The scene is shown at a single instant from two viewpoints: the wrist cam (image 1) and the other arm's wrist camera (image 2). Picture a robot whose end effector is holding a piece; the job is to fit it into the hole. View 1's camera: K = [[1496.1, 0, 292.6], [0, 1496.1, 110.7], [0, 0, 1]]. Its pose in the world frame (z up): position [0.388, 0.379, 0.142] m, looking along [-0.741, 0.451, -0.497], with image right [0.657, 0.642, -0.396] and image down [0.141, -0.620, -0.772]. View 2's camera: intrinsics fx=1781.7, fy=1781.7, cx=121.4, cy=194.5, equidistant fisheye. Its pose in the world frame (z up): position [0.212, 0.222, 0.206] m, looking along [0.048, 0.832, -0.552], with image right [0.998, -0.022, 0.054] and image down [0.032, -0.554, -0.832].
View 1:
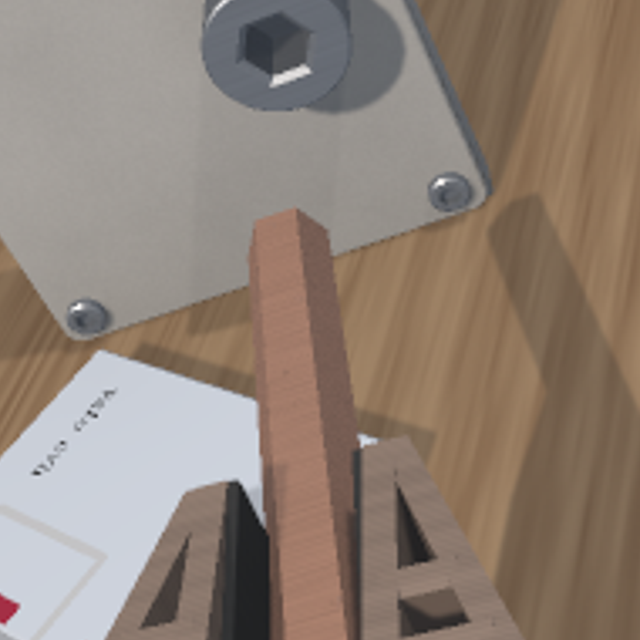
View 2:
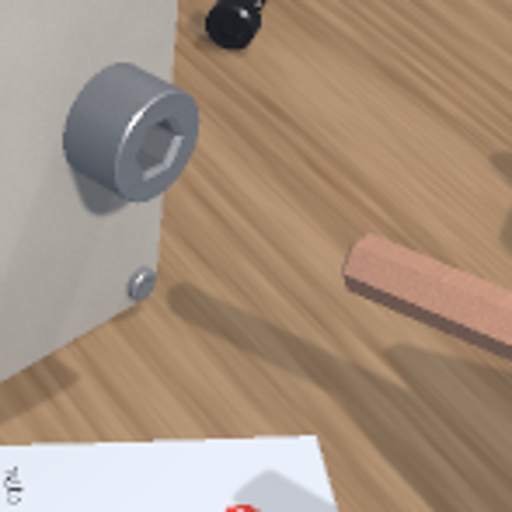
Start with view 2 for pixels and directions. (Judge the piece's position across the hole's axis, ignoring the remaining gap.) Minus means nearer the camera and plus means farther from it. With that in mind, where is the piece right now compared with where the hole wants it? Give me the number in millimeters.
+1.7 mm

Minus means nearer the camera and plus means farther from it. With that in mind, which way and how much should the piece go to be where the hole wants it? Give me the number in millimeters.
-1.7 mm

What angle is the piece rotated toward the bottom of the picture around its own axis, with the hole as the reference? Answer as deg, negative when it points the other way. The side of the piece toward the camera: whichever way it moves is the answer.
-4.1

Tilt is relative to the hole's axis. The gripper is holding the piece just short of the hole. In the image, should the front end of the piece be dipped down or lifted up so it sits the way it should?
up

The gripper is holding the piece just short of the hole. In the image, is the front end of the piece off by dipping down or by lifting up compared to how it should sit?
down

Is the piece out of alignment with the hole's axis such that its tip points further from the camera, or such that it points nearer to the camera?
nearer

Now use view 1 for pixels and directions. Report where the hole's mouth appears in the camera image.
[276, 49]

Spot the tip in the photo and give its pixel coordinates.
[287, 240]

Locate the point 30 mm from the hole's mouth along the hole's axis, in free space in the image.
[275, 174]

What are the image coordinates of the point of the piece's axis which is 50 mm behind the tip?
[320, 556]

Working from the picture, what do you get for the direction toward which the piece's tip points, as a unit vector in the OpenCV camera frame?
[-0.06, -0.47, 0.88]

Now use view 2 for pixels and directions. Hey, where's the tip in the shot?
[355, 260]

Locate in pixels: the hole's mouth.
[159, 147]

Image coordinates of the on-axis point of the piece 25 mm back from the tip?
[492, 318]

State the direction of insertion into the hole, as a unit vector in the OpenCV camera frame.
[-0.72, -0.42, 0.56]

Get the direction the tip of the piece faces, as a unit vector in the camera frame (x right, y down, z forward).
[-0.78, -0.34, 0.53]

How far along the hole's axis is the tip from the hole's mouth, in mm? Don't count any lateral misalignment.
41.7 mm

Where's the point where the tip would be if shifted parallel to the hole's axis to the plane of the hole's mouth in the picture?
[162, 153]

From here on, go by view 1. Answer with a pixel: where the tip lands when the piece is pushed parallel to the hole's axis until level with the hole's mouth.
[287, 55]

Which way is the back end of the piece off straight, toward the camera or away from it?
Toward the camera, by 4.9°.

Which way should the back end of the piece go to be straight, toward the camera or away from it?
Away from the camera, by 4.9°.

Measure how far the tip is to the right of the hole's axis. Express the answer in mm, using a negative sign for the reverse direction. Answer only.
+1.5

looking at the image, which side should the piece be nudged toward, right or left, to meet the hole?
left

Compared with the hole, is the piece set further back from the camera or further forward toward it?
Further back

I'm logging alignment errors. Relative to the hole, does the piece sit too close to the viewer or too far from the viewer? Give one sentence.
It sits too far from the viewer.
